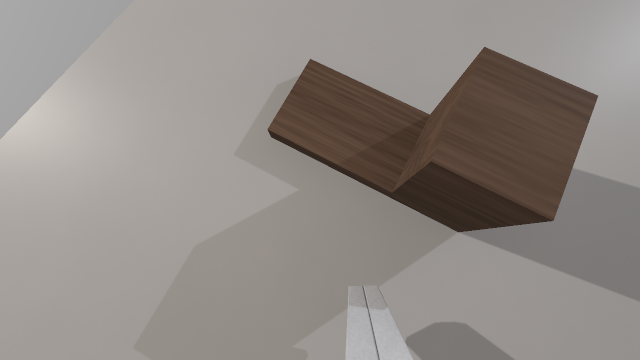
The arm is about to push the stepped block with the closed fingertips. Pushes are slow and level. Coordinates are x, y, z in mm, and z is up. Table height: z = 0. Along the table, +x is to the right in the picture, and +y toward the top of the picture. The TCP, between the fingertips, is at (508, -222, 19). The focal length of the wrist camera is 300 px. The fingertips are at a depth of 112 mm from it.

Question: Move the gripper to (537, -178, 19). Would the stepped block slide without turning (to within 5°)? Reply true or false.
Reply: false

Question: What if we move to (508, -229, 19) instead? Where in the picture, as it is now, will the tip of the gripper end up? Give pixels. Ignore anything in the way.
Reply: (362, 321)
